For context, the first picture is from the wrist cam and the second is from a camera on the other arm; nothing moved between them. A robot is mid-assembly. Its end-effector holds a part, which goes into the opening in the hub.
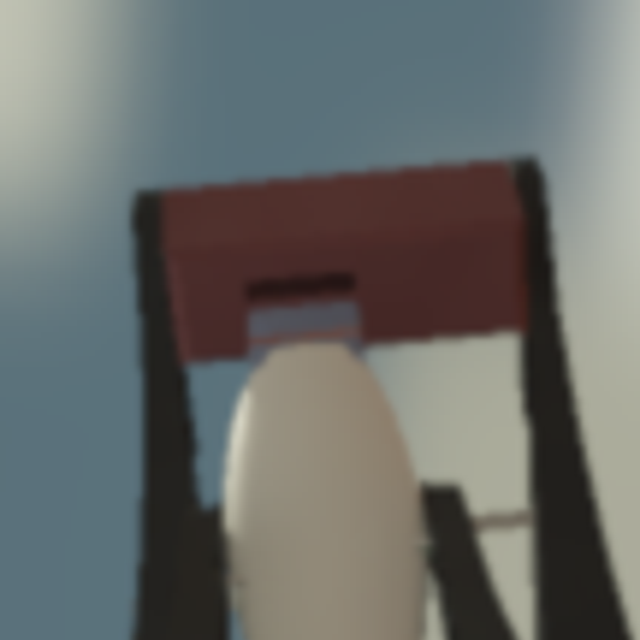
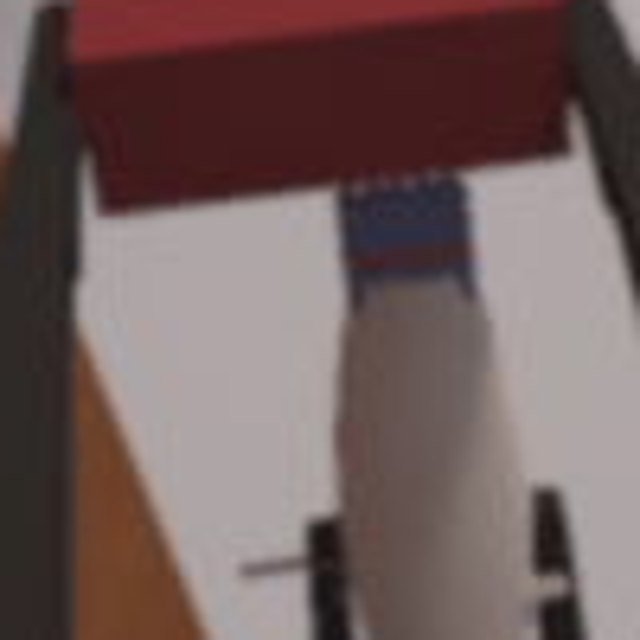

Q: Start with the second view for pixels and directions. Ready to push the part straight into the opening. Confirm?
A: Yes. It's lined up and straight, so slide it straight in.
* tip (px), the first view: (303, 315)
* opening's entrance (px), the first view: (300, 286)
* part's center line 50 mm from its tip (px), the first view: (331, 591)
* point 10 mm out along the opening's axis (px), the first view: (305, 331)
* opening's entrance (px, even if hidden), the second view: (394, 127)
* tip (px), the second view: (400, 189)
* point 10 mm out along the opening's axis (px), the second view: (404, 222)
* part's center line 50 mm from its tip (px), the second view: (445, 605)
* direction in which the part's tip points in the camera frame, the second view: [-0.07, -0.85, -0.52]
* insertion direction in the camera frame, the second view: [-0.07, -0.85, -0.52]
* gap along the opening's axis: 6.5 mm
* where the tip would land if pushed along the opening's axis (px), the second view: (394, 127)
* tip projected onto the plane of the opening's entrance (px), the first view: (300, 286)

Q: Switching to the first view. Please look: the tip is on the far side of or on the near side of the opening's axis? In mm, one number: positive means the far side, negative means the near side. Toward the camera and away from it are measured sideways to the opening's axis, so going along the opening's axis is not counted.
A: 0.0
